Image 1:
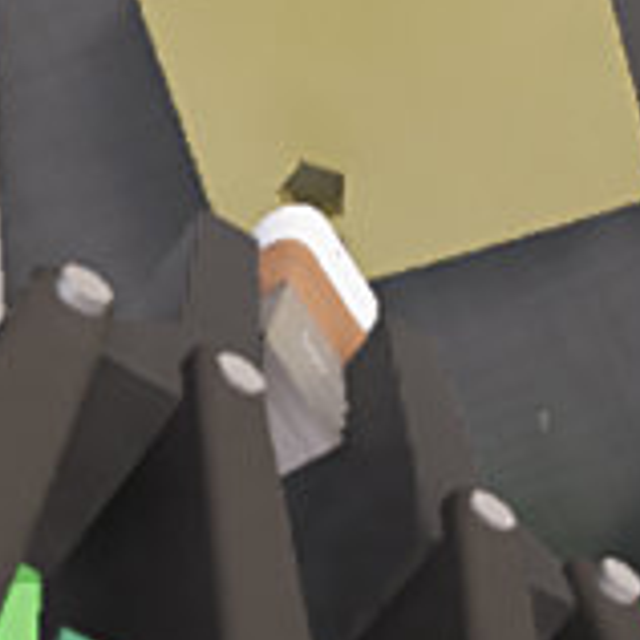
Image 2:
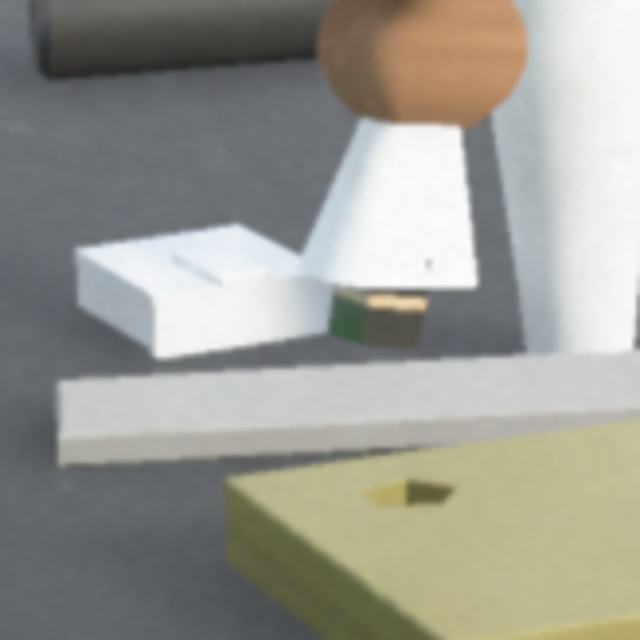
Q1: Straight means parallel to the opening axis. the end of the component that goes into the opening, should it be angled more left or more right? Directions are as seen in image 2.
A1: right
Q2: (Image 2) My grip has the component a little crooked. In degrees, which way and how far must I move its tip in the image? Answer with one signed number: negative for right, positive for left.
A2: -10°
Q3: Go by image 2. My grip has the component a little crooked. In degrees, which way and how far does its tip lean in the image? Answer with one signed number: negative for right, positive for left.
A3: 10°
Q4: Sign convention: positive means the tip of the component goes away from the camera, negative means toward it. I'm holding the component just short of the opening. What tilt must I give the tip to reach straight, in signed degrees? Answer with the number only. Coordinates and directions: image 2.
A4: 5
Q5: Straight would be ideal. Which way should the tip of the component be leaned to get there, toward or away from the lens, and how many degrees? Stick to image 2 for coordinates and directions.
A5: Away from the lens, 5°
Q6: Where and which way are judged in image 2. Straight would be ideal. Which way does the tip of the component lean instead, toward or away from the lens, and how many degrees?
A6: Toward the lens, 5°
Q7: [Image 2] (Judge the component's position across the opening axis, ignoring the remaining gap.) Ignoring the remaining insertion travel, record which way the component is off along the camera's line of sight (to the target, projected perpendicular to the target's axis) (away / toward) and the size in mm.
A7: Toward, 1.2 mm
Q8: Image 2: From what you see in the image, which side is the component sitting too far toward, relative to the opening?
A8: The left
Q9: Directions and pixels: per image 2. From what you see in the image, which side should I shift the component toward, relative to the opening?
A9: The right
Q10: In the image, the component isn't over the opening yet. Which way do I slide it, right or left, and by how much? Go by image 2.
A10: Right, 3.0 mm
